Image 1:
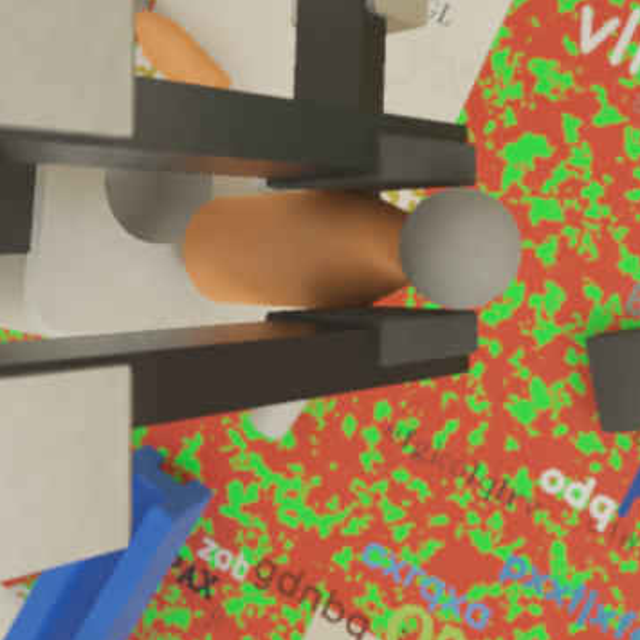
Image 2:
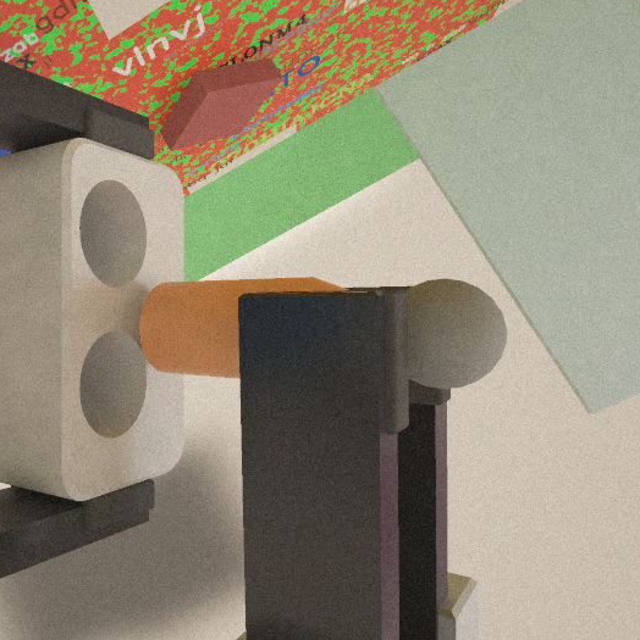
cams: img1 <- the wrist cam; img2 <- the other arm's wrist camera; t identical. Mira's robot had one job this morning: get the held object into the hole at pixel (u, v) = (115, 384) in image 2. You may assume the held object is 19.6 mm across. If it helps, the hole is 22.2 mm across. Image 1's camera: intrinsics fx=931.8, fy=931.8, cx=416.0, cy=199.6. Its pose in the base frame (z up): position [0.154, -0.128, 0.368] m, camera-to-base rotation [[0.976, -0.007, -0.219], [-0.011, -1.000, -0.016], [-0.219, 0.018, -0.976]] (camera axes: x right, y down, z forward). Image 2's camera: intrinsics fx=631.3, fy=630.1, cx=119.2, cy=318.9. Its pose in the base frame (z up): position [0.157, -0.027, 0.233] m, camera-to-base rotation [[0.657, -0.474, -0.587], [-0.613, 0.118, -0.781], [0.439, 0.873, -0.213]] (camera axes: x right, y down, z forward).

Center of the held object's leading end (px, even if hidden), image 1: (227, 249)
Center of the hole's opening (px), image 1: (161, 182)
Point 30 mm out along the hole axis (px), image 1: (271, 179)
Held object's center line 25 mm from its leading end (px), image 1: (320, 249)
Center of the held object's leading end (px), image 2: (166, 327)
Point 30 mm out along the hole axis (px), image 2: (247, 394)
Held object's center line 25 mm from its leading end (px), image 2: (272, 329)
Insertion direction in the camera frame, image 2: [-0.79, 0.00, 0.62]
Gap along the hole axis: 5.1 mm
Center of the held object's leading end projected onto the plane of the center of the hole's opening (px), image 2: (146, 327)
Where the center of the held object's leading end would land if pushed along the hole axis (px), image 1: (210, 248)
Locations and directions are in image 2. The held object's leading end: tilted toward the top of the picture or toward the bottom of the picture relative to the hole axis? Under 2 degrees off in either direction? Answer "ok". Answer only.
ok
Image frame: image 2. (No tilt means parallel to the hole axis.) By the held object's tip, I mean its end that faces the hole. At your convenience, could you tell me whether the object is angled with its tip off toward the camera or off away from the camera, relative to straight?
Away
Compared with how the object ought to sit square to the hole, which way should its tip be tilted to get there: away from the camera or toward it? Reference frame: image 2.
Toward it
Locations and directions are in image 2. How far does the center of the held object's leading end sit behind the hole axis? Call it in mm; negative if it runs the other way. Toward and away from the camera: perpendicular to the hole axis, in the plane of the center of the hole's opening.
10.3
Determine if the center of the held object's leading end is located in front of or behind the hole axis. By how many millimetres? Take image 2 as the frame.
Behind, 10.3 mm
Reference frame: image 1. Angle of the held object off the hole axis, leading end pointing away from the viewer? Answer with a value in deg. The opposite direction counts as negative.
0.4
